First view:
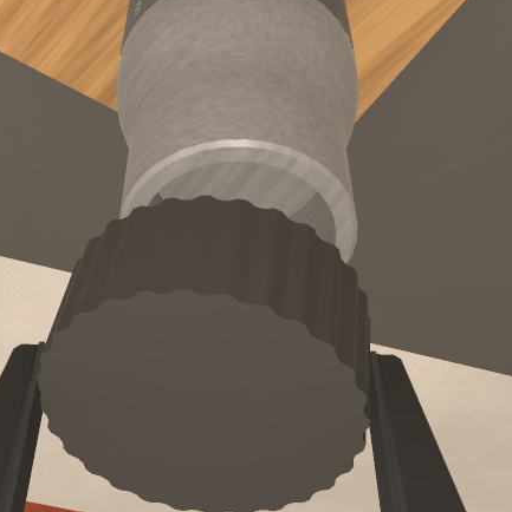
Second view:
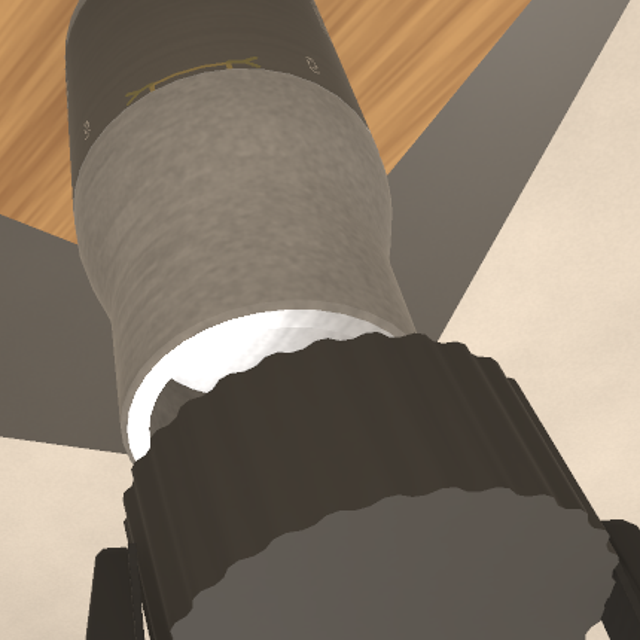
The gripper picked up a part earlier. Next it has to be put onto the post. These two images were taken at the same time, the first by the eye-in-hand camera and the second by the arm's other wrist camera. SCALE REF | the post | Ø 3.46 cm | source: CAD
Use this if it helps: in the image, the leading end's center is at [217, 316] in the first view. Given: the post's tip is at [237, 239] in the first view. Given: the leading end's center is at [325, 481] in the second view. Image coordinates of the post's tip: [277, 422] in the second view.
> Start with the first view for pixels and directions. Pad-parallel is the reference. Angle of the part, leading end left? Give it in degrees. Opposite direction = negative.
-7
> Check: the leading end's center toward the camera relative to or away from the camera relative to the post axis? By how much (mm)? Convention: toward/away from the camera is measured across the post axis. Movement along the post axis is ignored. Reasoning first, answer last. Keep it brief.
The first view: leading end at [217, 316], post at [237, 239]
The second view: leading end at [325, 481], post at [277, 422]
Let g be the gap along the axis, d the offset away from the first view's camera, and s the offset to the right in the first view
s ≈ -2.8 mm
In the first view it looks 10.7 mm out along the axis: 0.67 g + 0.74 d + 0.01 s = 10.7
In the second view it looks 6.6 mm out along the axis: 0.74 g - 0.66 d - 0.11 s = 6.6
Solving: g = 11.9 mm, d = 3.8 mm
Final answer: 3.8 mm away
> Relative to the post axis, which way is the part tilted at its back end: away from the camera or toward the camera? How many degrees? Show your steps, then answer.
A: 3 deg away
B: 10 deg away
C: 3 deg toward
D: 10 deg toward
Leading end at [217, 316]
10 mm back along its center line: [207, 369]
If it were straight, that would be at [216, 372]
The difference has a component of 2.3 px toward the camera
At about 5.02 px/mm, that's 2.3 / 5.02 = 0.5 mm
Its back end leans asin(0.5 / 10) = 3° that way, so its leading end points away from the camera
Final answer: C
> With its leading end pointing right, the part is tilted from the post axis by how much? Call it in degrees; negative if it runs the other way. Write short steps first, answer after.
Leading end at [217, 316]
10 mm back along its center line: [207, 369]
If it were straight, that would be at [216, 372]
The difference has a component of 8.9 px left
At about 7.7 px/mm, that's 8.9 / 7.7 = 1.2 mm
Its back end leans asin(1.2 / 10) = 7° that way, so its leading end points right
Final answer: 7
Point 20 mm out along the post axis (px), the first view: [238, 342]
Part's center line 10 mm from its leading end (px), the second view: [359, 565]
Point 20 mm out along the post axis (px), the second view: [312, 573]
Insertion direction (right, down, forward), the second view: [-0.01, -0.61, 0.79]
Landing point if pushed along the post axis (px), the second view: [303, 396]
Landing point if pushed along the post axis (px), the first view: [218, 257]
